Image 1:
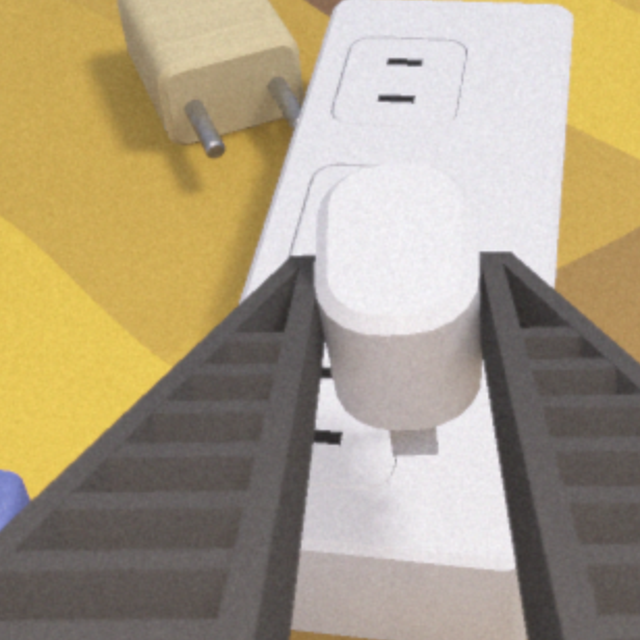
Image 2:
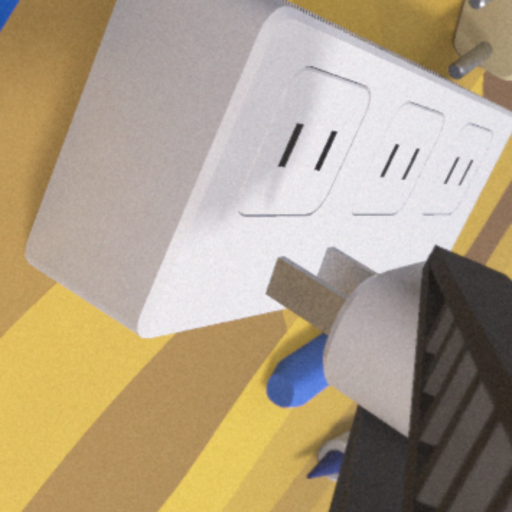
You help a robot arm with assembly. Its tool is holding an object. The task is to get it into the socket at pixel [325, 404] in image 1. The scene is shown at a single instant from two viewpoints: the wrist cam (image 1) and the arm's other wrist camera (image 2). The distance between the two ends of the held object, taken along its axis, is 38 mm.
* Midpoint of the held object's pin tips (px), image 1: [414, 413]
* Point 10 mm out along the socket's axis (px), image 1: [319, 360]
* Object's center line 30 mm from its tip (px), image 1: [399, 278]
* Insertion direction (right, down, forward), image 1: [0.06, 0.73, 0.68]
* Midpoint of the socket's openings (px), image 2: [309, 148]
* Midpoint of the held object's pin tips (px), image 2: [298, 268]
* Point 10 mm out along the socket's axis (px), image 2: [360, 177]
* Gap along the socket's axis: 11.0 mm
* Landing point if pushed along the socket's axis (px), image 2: [241, 233]
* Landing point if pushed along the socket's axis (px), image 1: [416, 462]
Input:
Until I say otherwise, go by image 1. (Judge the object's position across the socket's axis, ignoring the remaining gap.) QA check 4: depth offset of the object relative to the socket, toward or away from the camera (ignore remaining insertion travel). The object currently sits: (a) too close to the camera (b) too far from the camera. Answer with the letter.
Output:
a
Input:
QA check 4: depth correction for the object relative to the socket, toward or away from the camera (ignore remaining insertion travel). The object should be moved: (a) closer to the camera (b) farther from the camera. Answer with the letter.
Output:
b
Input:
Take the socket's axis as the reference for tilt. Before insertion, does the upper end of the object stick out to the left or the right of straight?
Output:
left
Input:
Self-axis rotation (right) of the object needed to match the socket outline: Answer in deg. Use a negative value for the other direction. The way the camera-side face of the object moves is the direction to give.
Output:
-8.6
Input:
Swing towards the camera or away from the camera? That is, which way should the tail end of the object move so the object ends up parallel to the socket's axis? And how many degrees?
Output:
Away, 6.6°
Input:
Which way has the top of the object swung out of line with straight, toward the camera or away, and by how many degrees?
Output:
Toward the camera, 6.6°
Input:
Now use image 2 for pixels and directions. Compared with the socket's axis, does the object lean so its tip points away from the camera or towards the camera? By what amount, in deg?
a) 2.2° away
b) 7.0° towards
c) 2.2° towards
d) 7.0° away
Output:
d
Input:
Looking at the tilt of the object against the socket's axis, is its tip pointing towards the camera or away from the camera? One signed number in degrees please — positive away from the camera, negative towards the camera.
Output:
7.0
